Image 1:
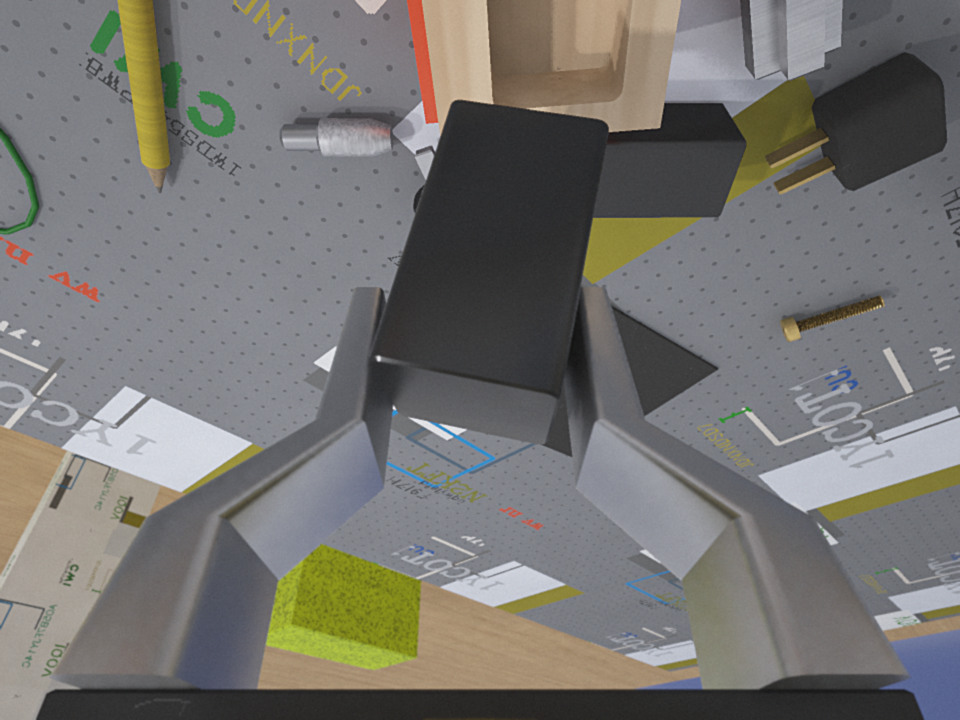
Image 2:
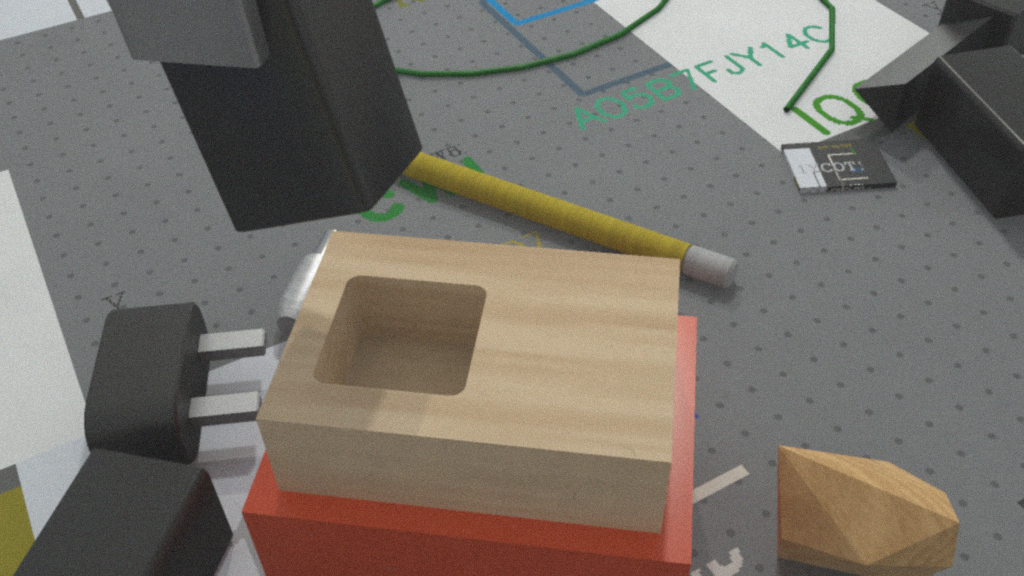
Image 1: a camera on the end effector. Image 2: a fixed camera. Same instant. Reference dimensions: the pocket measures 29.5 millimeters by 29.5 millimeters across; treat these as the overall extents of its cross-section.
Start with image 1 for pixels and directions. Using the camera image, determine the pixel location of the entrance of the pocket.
[558, 37]

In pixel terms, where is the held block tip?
[526, 164]

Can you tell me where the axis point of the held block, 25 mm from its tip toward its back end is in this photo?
[499, 271]

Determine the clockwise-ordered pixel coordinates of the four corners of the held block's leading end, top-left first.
[452, 98], [608, 120], [586, 218], [462, 198]

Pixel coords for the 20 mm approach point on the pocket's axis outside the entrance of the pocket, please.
[569, 78]

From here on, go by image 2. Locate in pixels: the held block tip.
[332, 189]

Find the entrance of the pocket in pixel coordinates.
[403, 332]

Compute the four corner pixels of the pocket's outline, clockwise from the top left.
[349, 274], [488, 286], [463, 397], [309, 381]

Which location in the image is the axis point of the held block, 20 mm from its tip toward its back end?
[292, 87]

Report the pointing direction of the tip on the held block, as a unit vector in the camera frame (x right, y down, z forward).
[0.27, 0.86, 0.44]

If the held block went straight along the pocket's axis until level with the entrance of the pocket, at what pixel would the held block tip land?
[352, 294]

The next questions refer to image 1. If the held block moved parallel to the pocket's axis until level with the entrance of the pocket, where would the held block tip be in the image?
[518, 99]

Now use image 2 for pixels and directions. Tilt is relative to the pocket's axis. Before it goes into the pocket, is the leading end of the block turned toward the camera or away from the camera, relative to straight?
toward

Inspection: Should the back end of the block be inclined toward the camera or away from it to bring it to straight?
The back end should be inclined 20° toward the camera.

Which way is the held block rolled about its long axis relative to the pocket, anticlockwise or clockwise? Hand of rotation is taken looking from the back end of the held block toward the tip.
clockwise

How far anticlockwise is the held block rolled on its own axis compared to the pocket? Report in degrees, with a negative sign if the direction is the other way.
-4

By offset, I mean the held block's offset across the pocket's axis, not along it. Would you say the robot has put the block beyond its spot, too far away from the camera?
Yes

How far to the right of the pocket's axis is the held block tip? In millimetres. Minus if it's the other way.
-9

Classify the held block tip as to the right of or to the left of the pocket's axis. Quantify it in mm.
9 mm left

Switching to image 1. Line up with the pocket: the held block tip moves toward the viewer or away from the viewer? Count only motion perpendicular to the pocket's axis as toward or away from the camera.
toward

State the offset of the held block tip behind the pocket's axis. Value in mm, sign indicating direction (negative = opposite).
11
